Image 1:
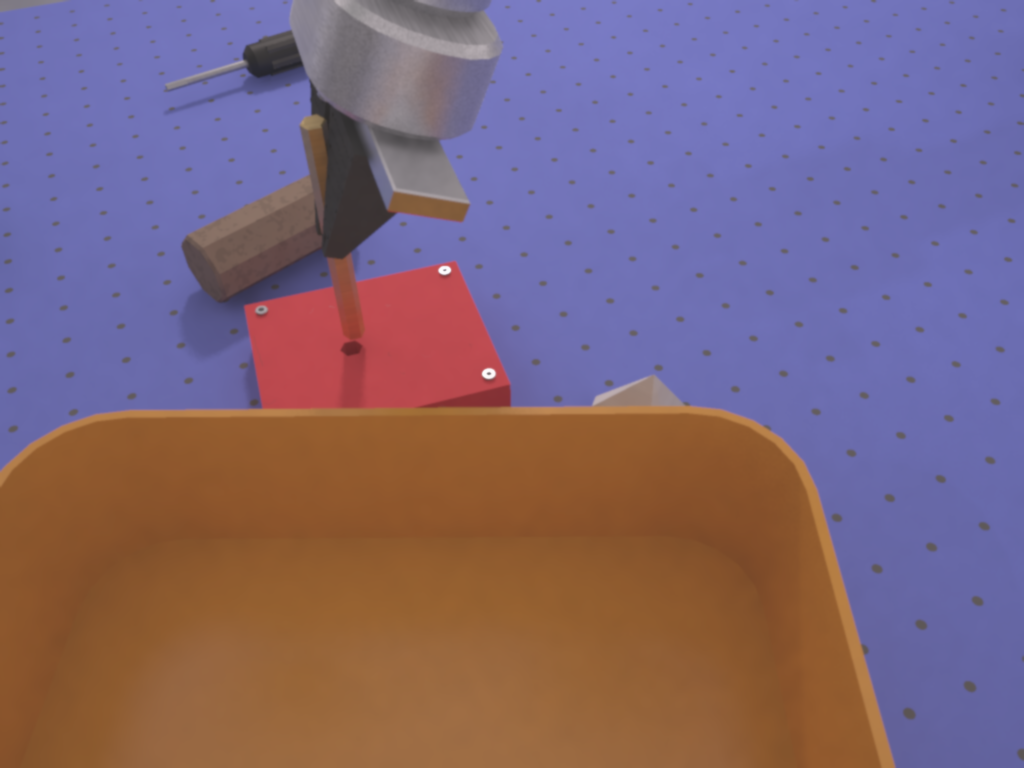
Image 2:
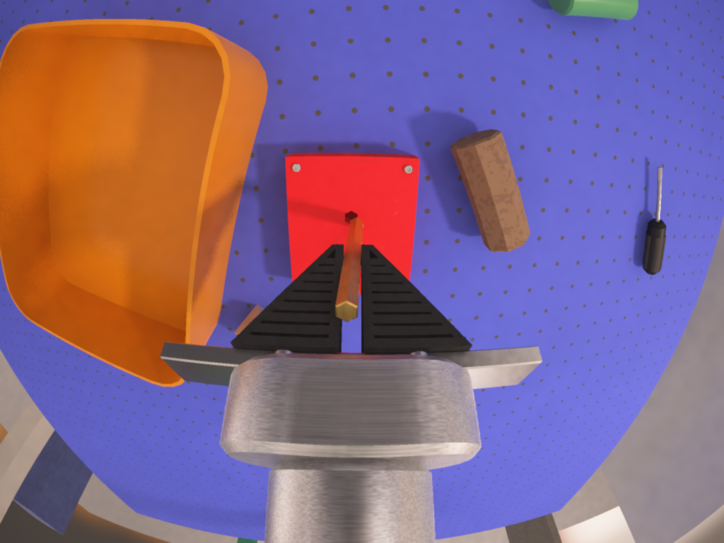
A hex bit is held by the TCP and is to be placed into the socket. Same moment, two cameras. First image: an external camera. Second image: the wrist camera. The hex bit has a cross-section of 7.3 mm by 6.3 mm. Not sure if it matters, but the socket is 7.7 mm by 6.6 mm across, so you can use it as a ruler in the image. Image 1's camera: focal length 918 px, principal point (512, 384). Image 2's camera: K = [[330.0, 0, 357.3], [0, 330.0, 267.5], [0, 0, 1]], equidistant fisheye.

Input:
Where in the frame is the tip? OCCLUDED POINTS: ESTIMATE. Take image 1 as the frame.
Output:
(354, 333)
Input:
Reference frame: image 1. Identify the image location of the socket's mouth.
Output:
(351, 348)
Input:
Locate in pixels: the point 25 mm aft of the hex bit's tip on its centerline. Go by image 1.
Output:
(343, 277)
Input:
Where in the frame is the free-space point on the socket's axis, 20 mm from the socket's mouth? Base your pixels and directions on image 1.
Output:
(342, 302)
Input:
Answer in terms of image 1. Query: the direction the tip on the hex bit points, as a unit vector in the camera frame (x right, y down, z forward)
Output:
[0.01, 0.66, 0.75]
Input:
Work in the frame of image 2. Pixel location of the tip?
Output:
(356, 223)
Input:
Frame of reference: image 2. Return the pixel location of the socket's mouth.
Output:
(351, 217)
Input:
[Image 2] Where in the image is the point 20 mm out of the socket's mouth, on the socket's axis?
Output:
(350, 230)
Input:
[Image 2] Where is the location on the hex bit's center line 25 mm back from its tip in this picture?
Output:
(354, 241)
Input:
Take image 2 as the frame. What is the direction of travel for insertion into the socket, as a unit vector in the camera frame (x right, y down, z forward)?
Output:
[-0.01, -0.44, 0.90]
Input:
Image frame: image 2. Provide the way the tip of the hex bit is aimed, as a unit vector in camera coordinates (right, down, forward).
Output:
[0.03, -0.43, 0.90]
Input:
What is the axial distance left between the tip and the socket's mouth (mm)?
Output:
4
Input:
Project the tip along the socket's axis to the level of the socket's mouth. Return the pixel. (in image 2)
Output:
(356, 221)
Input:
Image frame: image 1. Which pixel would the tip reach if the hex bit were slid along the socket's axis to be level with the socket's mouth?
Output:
(355, 341)
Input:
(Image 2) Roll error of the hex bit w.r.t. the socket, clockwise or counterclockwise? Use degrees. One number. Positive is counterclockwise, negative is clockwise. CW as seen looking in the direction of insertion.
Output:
0
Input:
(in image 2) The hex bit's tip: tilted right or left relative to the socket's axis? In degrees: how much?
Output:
2° right
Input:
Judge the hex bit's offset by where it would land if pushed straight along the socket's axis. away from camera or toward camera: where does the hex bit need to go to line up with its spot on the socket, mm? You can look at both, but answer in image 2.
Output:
toward camera, 2 mm
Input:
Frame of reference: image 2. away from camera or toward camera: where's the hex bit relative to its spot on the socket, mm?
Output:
away from camera, 2 mm
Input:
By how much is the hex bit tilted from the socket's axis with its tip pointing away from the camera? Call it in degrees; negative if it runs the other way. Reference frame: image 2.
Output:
0
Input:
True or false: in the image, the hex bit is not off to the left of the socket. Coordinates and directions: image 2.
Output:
True
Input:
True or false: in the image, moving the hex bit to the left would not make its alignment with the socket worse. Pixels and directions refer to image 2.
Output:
True
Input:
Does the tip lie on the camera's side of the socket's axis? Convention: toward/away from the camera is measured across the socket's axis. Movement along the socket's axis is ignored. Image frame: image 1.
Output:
No
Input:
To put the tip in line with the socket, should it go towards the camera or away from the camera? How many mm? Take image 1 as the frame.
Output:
3 mm towards
